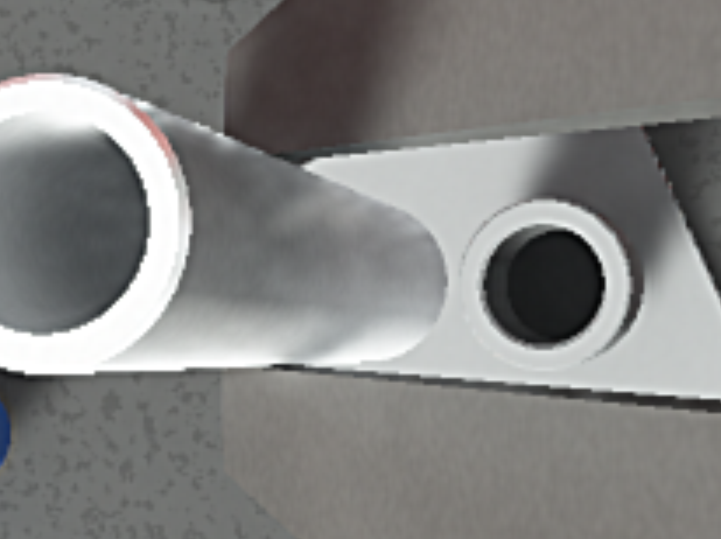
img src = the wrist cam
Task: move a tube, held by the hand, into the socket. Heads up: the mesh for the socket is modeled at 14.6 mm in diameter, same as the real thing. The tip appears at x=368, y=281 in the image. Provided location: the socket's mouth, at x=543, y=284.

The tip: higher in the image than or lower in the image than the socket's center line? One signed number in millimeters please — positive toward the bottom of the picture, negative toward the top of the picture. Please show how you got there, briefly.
Tip at x=368, y=281, socket at x=543, y=284
Gap along the axis ≈ 70.2 mm
Pushed straight in, it lands at x=472, y=282
Its miss has a component of 1.7 px toward the top of the picture
Scale that way ≈ 8.28 px/mm
Offset = 1.7 / 8.28 = 0.2 mm
Final answer: -0.2
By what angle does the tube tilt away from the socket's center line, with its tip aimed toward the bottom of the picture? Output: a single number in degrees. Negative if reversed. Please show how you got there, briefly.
Tip at x=368, y=281
50 mm back along its center line: x=247, y=260
If it were straight, that would be at x=235, y=280
The difference has a component of 20.6 px toward the top of the picture
At about 14.9 px/mm, that's 20.6 / 14.9 = 1.4 mm
Its rear end leans asin(1.4 / 50) = 2° that way, so its tip points toward the bottom of the picture
Final answer: 2
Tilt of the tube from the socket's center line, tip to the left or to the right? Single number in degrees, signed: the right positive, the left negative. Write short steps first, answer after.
Tip at x=368, y=281
50 mm back along its center line: x=247, y=260
If it were straight, that would be at x=235, y=280
The difference has a component of 11.5 px to the right
At about 14.47 px/mm, that's 11.5 / 14.47 = 0.8 mm
Its rear end leans asin(0.8 / 50) = 1° that way, so its tip points to the left
Final answer: -1
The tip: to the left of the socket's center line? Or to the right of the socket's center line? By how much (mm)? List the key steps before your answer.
Tip at x=368, y=281, socket at x=543, y=284
Gap along the axis ≈ 70.2 mm
Pushed straight in, it lands at x=472, y=282
Its miss has a component of 71.1 px to the left
Scale that way ≈ 8.27 px/mm
Offset = 71.1 / 8.27 = 8.6 mm
Final answer: Left, 8.6 mm
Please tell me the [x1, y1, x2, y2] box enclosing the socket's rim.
[483, 223, 604, 345]
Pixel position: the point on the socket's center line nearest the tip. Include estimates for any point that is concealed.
x=464, y=284
